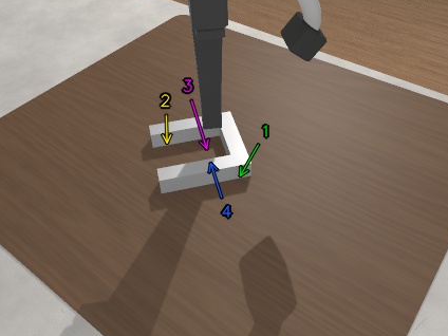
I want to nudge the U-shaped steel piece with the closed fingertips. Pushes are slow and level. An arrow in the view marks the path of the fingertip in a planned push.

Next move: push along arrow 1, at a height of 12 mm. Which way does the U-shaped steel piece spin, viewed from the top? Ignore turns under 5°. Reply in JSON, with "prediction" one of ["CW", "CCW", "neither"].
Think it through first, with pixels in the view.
The push goes from (258, 144) to (240, 175).
In the view, it goes mostly down.
The center of mass is at (205, 148).
The push's line passes right of the center of mass.
Pushing down, right of the center of mass, turns it clockwise.
Answer: {"prediction": "CW"}
